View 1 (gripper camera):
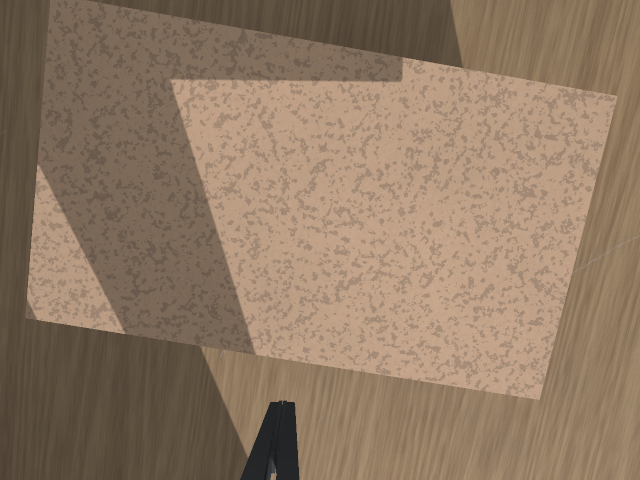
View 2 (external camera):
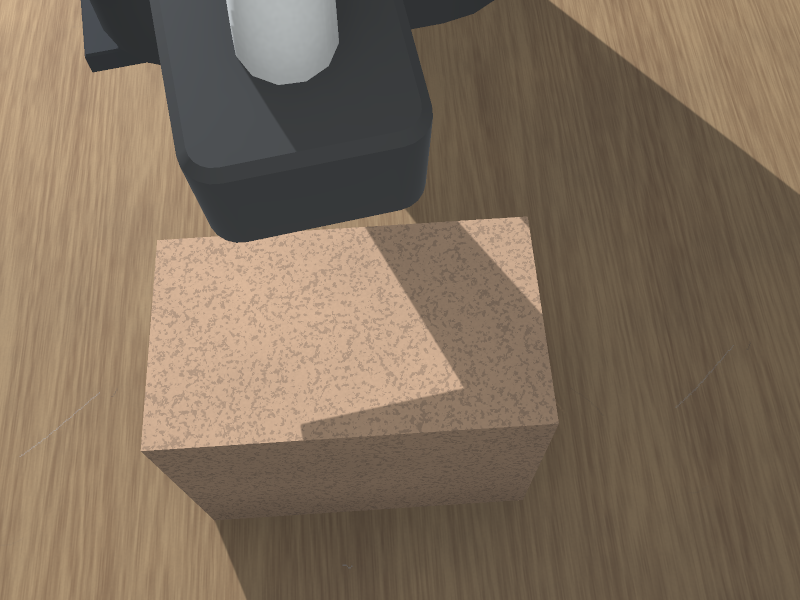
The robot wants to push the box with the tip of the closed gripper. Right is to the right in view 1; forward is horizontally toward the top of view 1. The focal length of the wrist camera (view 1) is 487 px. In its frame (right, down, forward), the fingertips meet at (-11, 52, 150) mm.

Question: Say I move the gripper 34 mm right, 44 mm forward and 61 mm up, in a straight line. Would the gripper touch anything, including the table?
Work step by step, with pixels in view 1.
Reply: Path of the gripper's tip: (283, 409) to (456, 349)
Height above the table: 35 mm to 96 mm
After 56 mm, a finger hits the box at (400, 376).
Answer: Yes.
